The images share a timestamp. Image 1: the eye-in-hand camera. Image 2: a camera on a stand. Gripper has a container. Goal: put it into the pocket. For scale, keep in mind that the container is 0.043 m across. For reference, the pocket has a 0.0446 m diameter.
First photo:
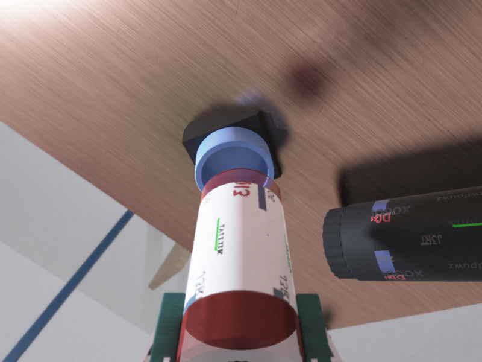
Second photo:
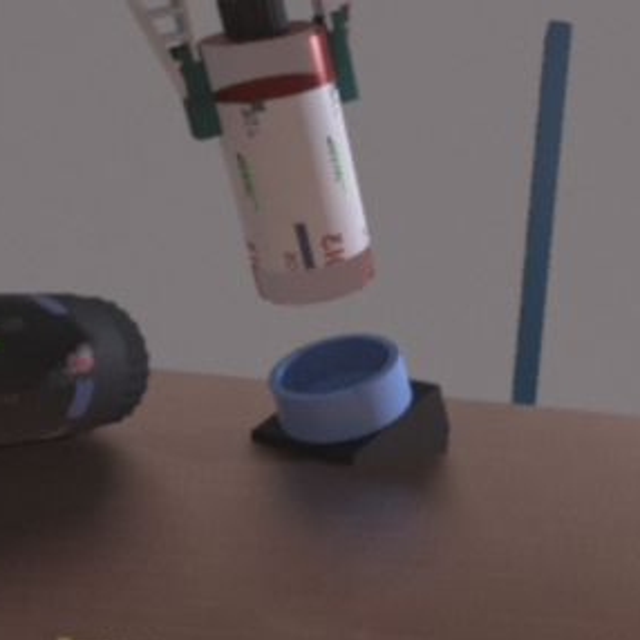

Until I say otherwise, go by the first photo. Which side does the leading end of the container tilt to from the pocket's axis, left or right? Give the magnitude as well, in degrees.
Right, 4.4°
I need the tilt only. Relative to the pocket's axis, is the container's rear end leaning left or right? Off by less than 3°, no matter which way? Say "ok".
Left
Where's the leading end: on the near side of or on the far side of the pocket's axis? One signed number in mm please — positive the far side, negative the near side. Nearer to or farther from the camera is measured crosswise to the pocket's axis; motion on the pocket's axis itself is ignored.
-11
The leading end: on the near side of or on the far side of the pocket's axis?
Near side
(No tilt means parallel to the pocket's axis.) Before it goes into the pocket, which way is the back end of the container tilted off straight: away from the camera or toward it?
The back end is tilted 2.7° away from the camera.
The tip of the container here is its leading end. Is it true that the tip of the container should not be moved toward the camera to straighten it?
Yes
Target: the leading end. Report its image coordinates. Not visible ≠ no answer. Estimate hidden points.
x=241, y=197
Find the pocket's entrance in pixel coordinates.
x=235, y=175
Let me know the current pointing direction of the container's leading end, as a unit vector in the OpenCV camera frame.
[0.01, -0.62, 0.79]
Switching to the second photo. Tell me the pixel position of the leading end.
x=317, y=285
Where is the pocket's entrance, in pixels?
x=333, y=365
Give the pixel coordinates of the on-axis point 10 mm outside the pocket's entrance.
x=327, y=342
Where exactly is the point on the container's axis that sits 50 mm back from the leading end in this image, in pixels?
x=285, y=149
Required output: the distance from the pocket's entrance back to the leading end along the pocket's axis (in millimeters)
38 mm
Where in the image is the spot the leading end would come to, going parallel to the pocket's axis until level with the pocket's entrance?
x=344, y=375
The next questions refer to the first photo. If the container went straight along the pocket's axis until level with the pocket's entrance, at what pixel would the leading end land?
x=237, y=161
